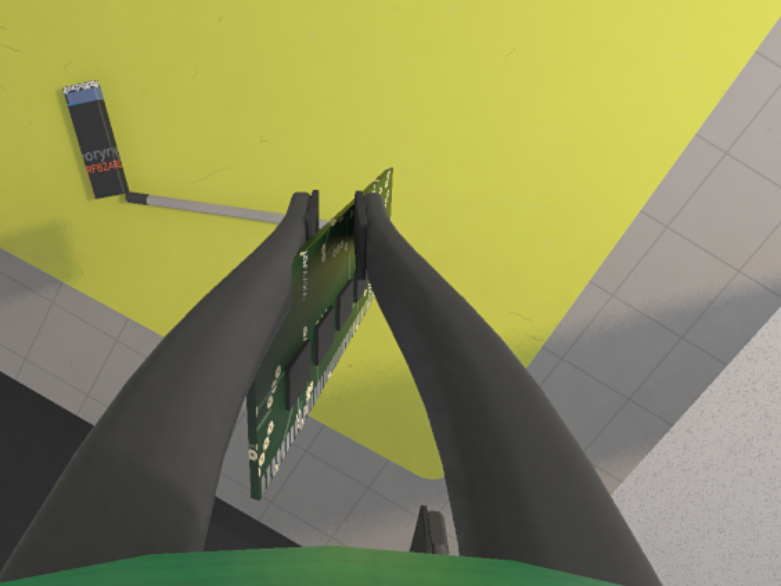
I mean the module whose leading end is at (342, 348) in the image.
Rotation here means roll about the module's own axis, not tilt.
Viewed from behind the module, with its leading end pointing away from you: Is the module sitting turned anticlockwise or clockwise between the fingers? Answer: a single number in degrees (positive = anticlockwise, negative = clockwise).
-18

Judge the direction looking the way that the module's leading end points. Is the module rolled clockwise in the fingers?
yes

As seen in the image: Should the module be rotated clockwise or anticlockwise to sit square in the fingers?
anticlockwise
